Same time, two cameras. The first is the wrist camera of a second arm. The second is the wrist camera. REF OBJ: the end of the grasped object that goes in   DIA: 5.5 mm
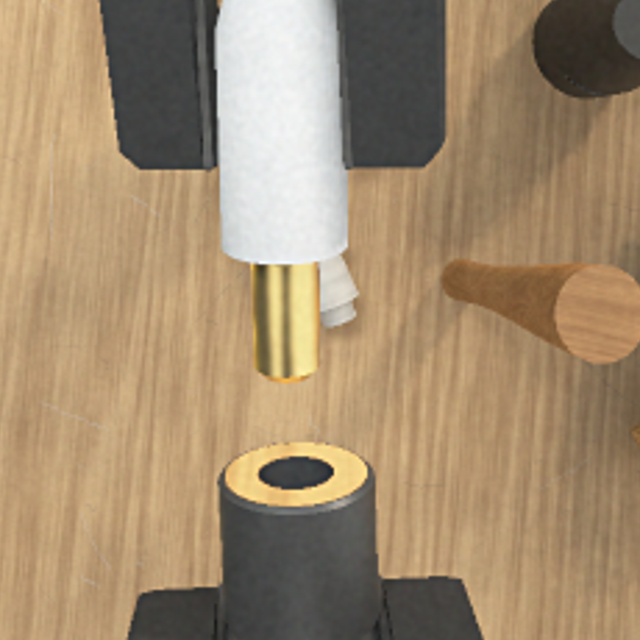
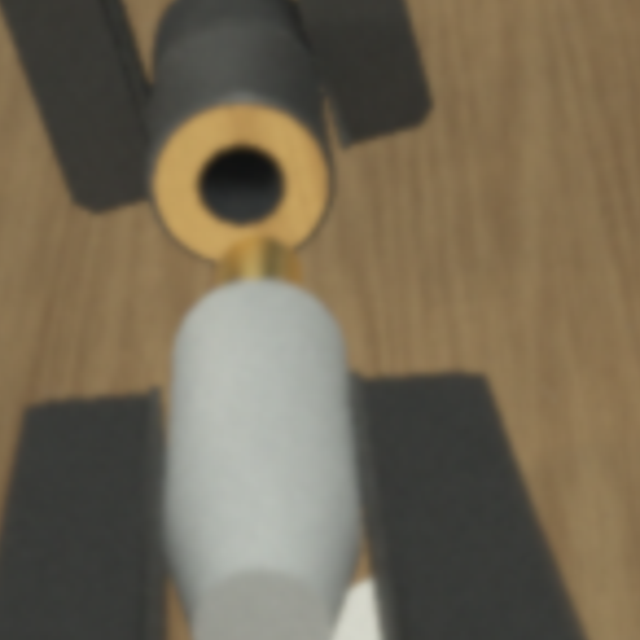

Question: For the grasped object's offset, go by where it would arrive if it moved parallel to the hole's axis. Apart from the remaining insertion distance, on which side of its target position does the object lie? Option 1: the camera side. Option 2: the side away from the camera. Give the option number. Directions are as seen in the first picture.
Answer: 2

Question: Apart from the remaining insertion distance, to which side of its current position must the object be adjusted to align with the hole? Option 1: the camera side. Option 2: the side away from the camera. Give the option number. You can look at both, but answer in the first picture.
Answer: 1

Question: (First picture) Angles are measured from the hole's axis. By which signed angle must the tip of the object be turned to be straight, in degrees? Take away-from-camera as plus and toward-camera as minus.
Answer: -2°

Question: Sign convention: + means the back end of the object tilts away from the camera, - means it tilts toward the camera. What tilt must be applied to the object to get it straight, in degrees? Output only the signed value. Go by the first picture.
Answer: +2
